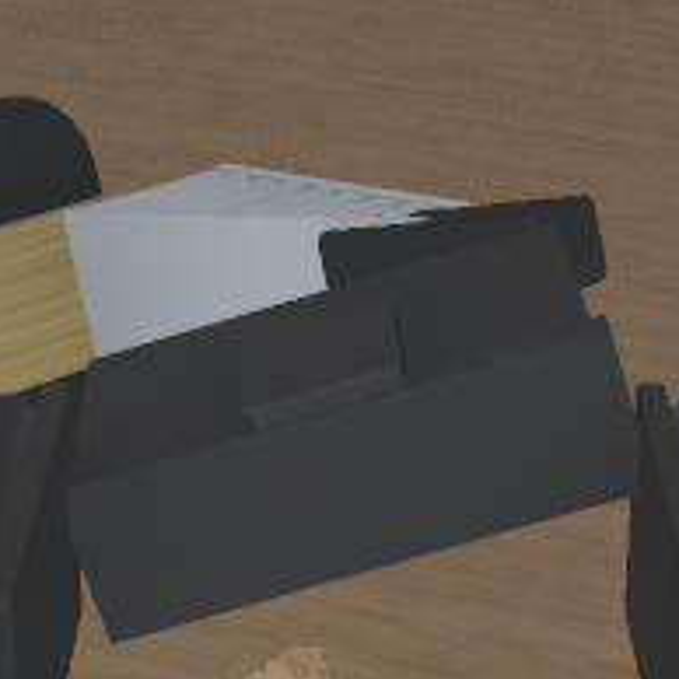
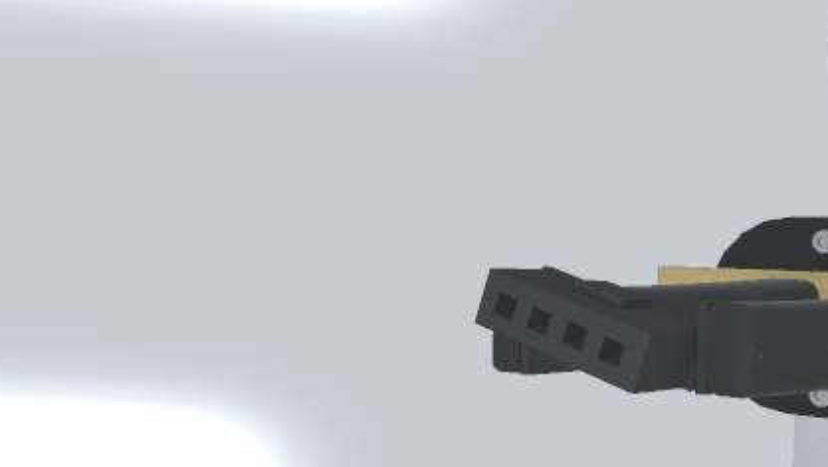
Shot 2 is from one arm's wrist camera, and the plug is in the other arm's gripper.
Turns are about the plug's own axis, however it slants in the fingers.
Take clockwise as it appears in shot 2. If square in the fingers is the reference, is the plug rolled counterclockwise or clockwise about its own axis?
clockwise
